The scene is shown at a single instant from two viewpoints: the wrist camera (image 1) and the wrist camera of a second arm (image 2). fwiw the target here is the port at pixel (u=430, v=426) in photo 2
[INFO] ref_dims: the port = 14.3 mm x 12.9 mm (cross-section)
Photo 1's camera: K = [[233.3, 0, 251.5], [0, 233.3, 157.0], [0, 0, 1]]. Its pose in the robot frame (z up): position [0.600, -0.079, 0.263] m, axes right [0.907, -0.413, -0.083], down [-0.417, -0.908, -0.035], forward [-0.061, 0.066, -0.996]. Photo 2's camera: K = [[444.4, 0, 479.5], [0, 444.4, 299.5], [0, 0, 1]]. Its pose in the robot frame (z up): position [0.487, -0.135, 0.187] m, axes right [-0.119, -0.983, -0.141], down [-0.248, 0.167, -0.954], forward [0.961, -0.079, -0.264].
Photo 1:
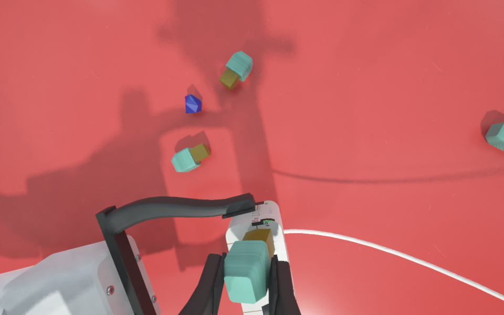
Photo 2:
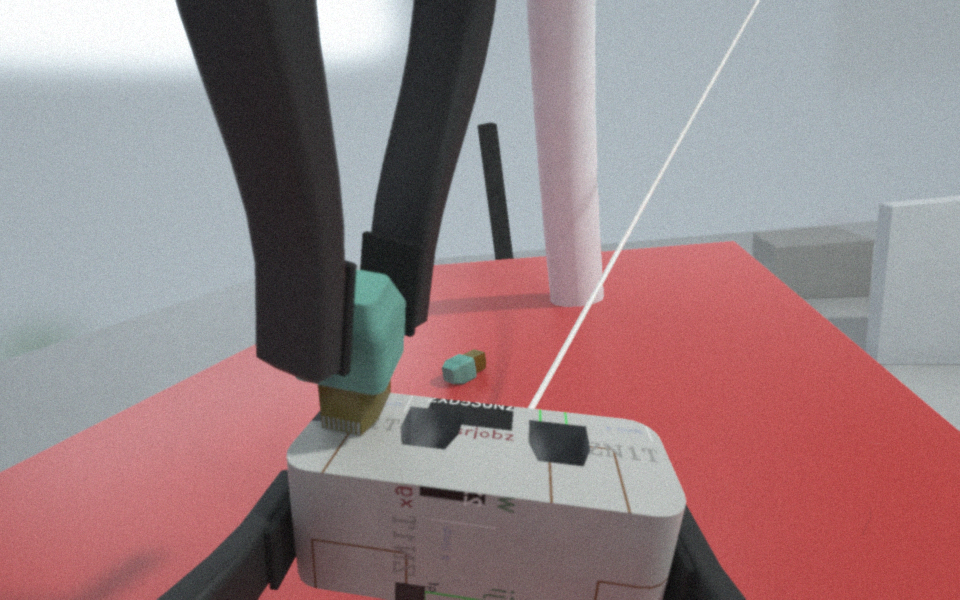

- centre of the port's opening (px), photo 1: [266, 267]
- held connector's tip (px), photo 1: [260, 239]
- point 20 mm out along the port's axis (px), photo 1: [265, 294]
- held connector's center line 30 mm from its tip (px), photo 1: [241, 285]
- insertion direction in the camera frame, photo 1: [0.07, -0.17, 0.98]
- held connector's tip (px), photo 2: [354, 408]
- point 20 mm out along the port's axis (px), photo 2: [432, 343]
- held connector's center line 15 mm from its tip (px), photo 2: [351, 357]
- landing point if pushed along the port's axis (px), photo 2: [354, 417]
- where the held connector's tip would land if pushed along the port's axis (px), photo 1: [260, 237]

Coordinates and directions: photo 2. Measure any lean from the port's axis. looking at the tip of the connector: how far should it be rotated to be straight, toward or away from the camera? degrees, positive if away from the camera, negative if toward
-15°

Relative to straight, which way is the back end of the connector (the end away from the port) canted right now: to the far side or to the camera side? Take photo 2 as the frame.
Camera side

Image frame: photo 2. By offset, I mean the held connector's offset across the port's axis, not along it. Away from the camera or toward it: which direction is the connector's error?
Away from the camera.

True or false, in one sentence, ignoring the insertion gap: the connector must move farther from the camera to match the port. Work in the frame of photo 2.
False, it must not move farther from the camera.

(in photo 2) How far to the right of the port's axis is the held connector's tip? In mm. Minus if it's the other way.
-16.6

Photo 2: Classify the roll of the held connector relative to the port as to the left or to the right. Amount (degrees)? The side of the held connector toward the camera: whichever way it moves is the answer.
0°

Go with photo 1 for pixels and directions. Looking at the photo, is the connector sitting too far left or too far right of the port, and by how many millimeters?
Too far left, 3.6 mm

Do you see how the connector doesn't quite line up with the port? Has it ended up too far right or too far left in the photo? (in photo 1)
It's ended up too far left.

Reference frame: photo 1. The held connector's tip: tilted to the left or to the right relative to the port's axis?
right

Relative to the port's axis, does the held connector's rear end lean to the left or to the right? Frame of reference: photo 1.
left
